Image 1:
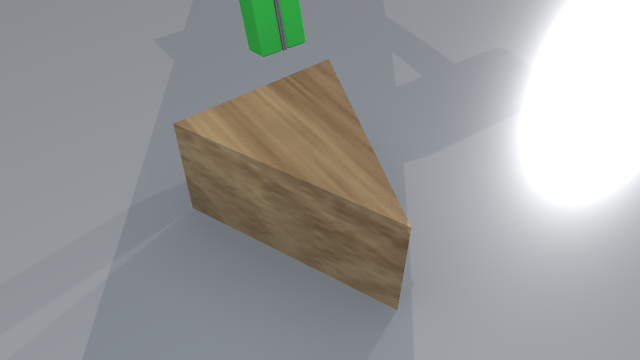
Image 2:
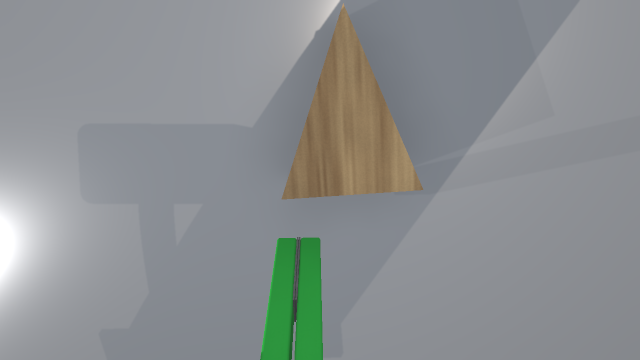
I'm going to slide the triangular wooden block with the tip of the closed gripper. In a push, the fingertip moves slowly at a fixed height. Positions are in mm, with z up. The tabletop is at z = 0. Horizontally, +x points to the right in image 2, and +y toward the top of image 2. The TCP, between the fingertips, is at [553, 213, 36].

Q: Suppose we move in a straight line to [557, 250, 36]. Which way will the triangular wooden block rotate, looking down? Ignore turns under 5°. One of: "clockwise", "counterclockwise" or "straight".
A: clockwise

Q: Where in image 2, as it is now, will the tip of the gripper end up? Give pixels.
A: [306, 175]

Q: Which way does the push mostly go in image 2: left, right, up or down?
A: up

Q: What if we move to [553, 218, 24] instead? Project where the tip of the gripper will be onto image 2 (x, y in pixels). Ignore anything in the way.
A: [300, 229]

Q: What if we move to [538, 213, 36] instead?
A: [269, 247]

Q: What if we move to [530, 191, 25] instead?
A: [258, 275]

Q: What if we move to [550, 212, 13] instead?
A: [296, 231]
